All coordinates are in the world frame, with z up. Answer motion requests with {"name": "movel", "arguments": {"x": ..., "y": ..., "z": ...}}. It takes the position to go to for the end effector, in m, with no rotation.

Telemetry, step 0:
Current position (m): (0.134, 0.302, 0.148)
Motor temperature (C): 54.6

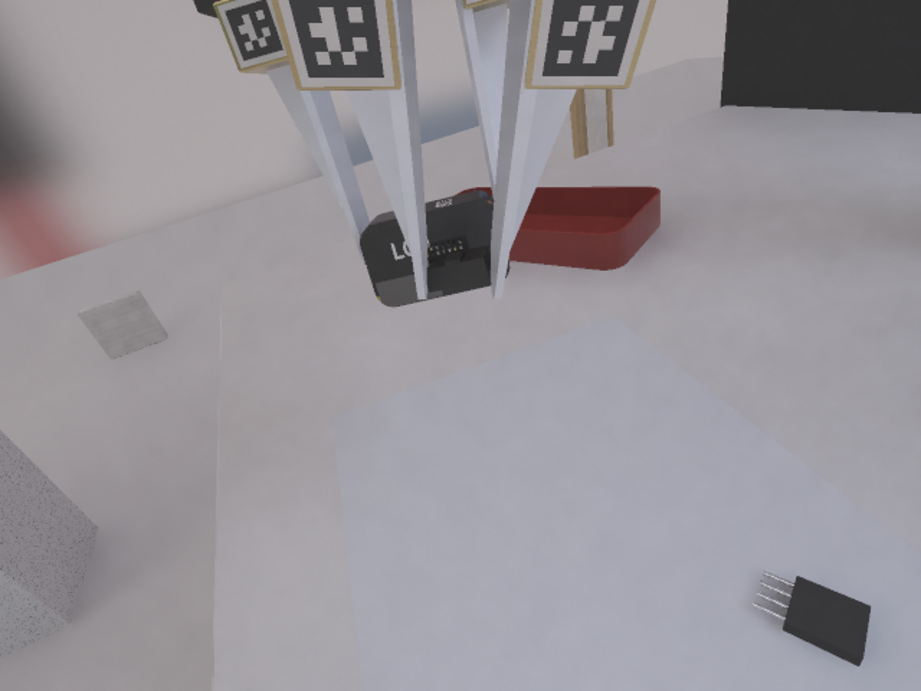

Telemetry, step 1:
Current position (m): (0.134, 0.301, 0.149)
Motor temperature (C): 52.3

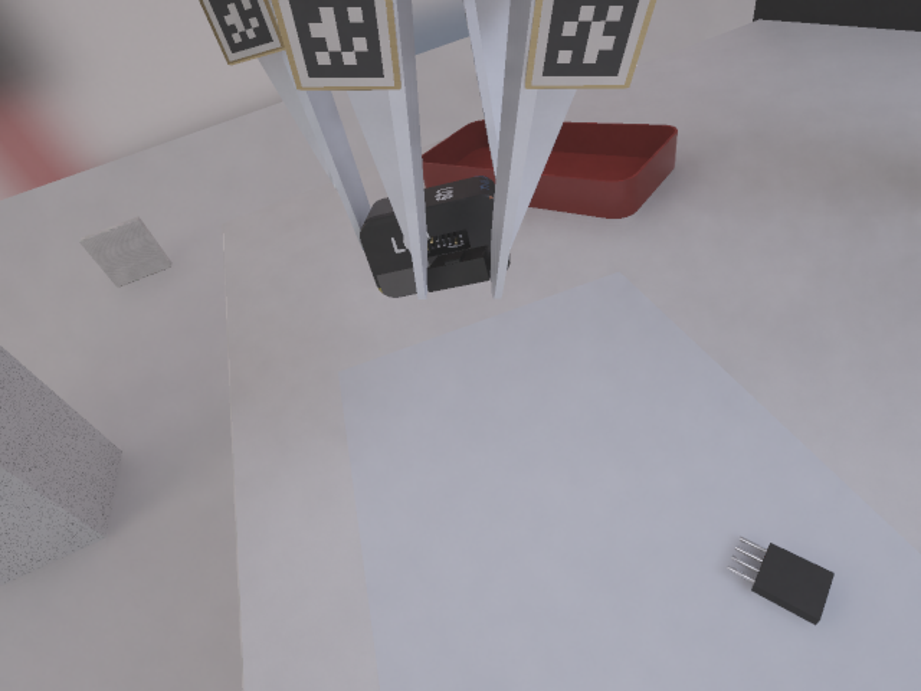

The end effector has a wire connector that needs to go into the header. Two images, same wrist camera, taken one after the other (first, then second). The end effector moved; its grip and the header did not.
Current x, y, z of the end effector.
(0.134, 0.301, 0.149)

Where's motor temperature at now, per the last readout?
52.3 C

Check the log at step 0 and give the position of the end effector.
(0.134, 0.302, 0.148)
